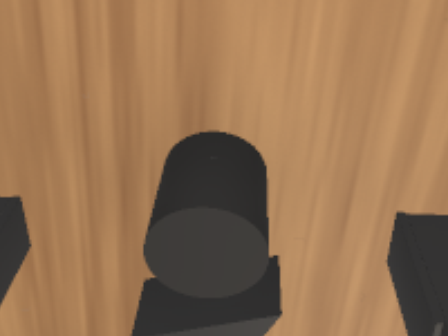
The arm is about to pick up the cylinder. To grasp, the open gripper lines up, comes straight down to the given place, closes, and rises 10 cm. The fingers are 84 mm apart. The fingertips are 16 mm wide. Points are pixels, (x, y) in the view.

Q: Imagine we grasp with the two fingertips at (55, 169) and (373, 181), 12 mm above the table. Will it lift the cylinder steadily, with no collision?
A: Yes.
